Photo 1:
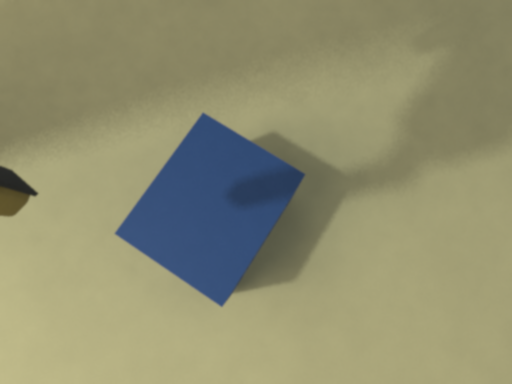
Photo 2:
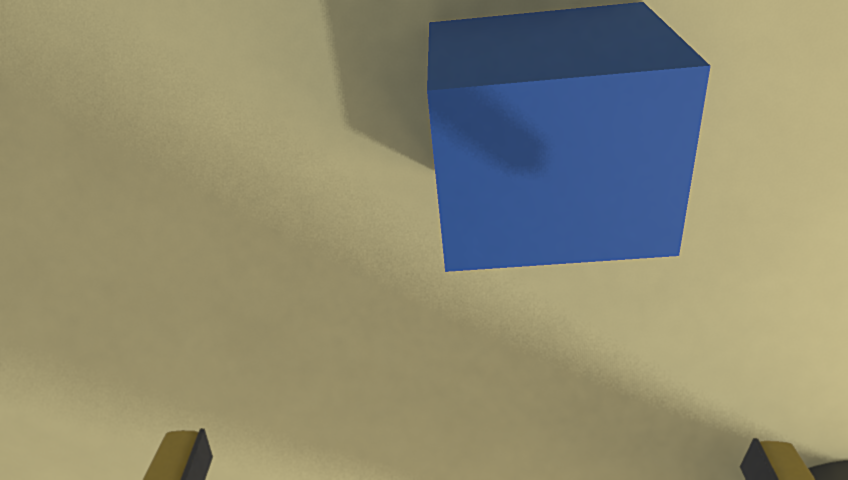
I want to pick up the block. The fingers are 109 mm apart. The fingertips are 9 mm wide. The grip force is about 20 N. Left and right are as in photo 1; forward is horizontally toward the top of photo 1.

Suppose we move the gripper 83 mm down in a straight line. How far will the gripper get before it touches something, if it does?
About 74 mm
